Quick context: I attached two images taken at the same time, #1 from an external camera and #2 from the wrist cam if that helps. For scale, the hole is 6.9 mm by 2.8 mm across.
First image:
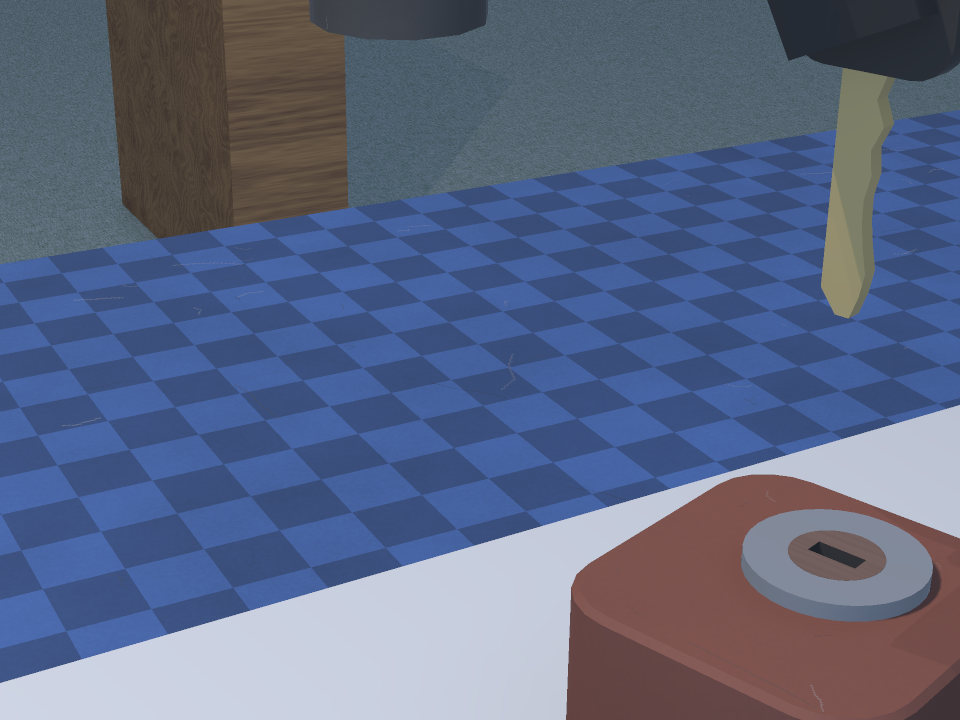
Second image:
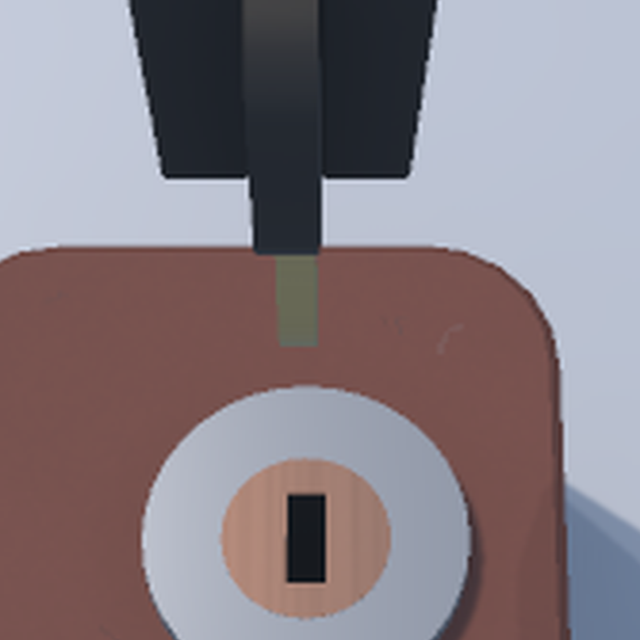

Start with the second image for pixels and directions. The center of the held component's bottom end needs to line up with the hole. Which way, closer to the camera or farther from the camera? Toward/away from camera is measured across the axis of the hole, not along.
Closer
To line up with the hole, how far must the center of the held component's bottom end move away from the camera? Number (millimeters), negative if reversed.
-2
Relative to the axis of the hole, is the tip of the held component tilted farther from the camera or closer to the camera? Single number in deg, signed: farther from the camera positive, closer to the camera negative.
0
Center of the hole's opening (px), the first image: (836, 555)
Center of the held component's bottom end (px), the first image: (846, 313)
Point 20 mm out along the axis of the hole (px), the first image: (853, 414)
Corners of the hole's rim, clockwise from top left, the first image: (807, 549), (819, 541), (866, 560), (855, 569)
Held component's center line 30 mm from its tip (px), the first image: (873, 68)
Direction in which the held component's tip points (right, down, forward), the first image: [-0.01, 0.91, 0.41]
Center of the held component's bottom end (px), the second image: (298, 331)
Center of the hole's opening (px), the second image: (305, 537)
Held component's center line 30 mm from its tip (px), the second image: (290, 106)
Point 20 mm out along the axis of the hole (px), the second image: (302, 439)
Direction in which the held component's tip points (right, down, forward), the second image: [0.00, 0.39, 0.92]
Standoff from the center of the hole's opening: 33 mm
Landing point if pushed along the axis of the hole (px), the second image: (305, 506)
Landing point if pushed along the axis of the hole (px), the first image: (820, 548)
